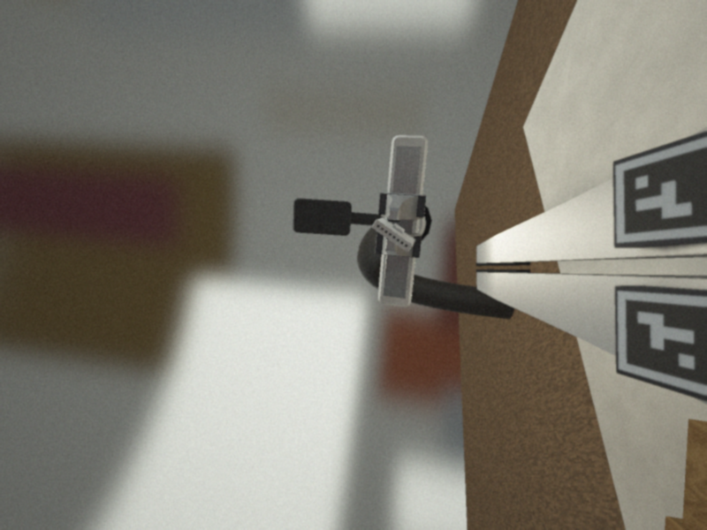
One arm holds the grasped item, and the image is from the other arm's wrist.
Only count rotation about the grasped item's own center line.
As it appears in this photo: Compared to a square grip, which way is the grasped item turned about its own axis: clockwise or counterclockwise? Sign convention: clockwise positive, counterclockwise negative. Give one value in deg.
30
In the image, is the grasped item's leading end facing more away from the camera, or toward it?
toward
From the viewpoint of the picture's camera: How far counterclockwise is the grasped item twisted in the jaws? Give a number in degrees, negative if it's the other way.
-30
